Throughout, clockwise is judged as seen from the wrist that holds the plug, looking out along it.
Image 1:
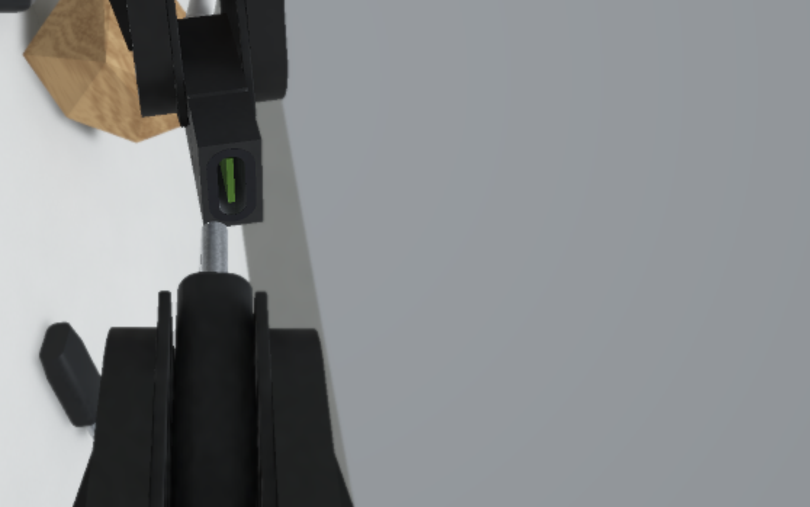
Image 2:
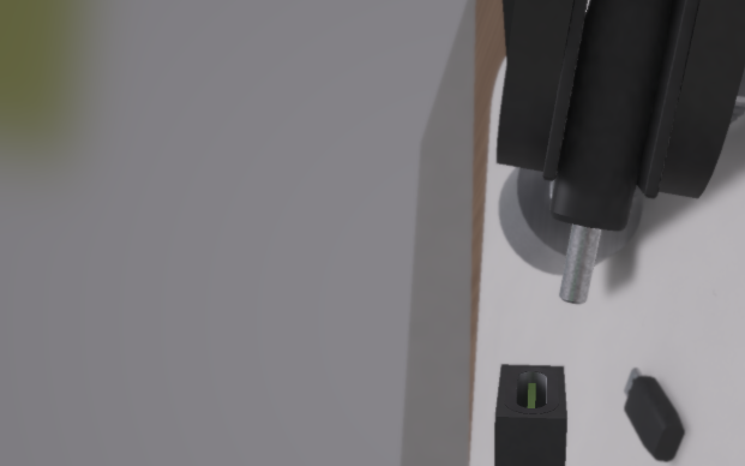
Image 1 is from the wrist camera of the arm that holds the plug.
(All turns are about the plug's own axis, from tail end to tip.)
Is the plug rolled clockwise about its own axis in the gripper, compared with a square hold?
yes
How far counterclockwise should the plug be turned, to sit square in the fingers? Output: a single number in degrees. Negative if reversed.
3
